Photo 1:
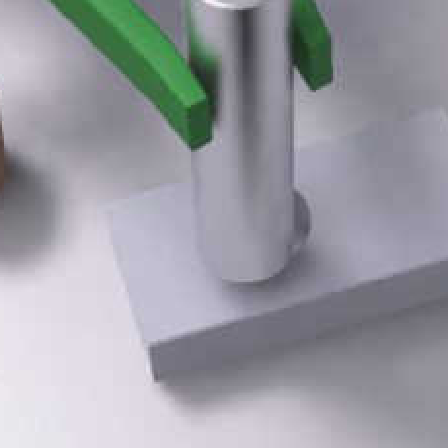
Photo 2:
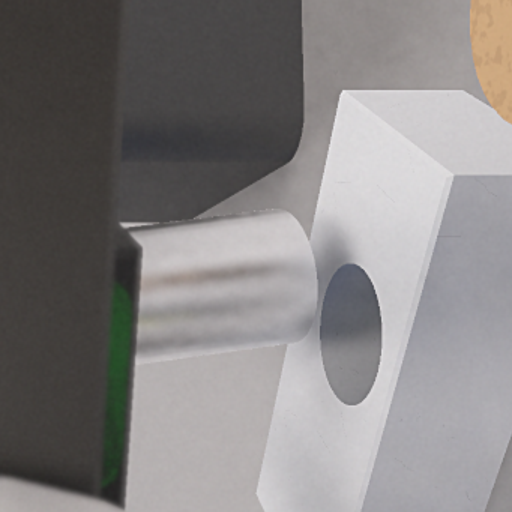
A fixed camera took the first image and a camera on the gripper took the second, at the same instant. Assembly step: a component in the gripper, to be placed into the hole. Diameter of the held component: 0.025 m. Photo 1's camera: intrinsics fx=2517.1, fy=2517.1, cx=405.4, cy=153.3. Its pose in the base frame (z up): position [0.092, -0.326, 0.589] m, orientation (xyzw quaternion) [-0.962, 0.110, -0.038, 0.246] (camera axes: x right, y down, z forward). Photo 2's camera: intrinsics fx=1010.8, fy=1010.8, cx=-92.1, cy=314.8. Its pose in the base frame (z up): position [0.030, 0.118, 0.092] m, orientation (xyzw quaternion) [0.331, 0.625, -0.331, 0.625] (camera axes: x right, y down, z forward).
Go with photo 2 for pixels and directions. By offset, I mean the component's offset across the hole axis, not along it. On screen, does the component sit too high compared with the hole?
Yes
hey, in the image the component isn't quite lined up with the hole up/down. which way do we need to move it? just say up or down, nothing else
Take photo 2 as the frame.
down
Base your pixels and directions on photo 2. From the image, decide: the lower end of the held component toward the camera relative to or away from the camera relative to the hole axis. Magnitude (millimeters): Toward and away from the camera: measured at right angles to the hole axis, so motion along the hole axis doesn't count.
away, 5 mm
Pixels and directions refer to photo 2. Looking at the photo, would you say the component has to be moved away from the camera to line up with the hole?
No
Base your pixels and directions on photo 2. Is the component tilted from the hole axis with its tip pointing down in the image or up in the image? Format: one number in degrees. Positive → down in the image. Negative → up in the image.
-7
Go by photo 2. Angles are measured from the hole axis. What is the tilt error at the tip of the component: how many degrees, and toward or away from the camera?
6° away from the camera
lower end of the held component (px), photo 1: (244, 242)
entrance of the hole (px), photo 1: (261, 220)
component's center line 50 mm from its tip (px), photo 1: (241, 117)
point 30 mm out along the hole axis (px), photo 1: (257, 165)
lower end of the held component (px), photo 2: (282, 275)
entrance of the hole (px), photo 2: (348, 334)
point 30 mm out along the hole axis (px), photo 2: (181, 334)
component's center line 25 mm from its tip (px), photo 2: (152, 293)
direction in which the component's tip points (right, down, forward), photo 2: [0.99, -0.13, 0.10]
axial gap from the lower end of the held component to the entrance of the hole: 10 mm
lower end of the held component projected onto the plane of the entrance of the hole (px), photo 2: (337, 275)
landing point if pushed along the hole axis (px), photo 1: (246, 259)
